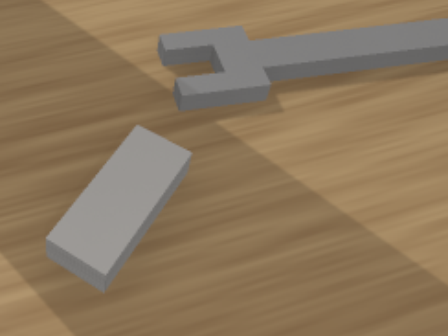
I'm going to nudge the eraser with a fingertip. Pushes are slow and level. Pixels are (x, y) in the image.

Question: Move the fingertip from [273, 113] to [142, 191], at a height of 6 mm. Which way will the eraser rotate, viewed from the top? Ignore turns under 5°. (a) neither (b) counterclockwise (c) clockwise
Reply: a
